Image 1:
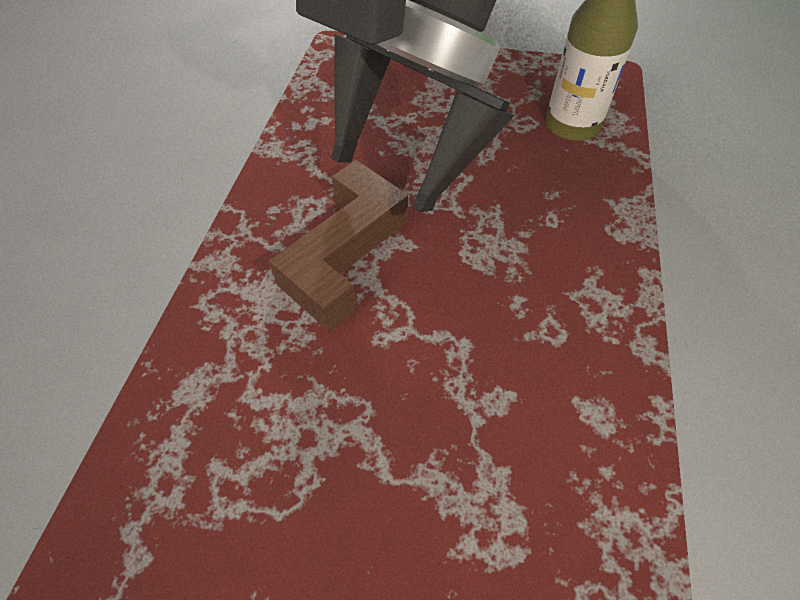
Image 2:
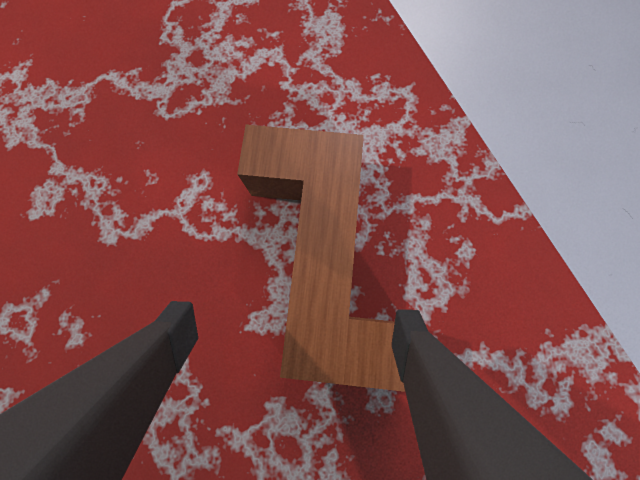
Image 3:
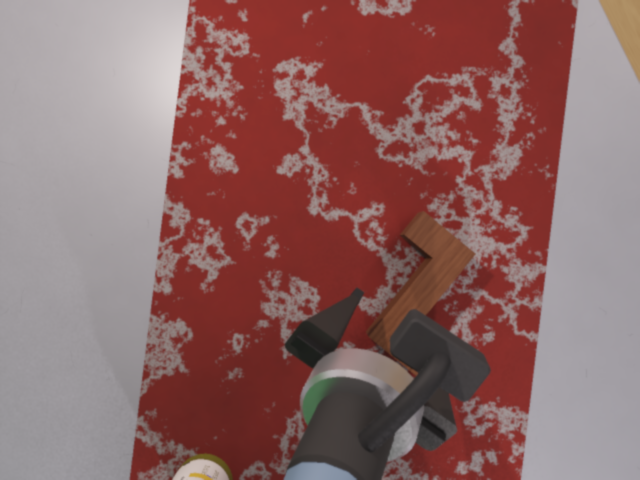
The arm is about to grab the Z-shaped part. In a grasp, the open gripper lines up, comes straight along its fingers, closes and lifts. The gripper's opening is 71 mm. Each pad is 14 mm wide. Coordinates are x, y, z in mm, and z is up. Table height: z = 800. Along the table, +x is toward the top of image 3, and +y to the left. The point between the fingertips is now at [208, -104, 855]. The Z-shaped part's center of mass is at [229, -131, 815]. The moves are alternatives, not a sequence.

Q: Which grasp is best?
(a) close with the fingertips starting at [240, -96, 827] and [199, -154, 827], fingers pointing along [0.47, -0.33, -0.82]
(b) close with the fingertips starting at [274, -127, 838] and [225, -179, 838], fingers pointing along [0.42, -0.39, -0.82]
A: (a)

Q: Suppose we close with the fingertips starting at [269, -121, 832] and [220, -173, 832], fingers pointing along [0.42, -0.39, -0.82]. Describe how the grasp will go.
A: It's held firmly, and lifts cleanly.

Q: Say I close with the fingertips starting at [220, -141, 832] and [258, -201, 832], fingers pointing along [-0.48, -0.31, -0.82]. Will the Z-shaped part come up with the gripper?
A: No.

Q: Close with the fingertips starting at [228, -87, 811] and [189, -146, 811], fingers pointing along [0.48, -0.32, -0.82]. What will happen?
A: A finger hits the Z-shaped part on the way in.

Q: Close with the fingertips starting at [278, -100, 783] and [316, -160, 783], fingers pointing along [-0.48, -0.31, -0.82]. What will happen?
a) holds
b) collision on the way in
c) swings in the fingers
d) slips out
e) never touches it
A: b

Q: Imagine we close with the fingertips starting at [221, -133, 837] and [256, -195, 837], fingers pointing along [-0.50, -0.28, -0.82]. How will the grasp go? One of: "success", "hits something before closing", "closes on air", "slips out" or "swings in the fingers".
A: closes on air
